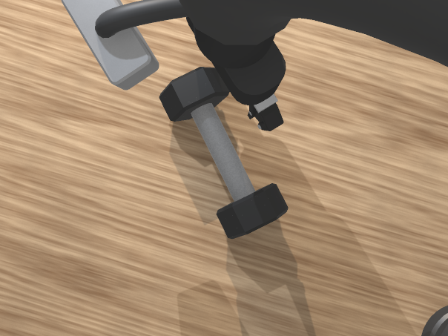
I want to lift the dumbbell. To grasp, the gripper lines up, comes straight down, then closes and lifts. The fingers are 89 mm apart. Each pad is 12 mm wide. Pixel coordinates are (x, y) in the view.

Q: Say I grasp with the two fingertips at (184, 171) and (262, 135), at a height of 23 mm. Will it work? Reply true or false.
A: true
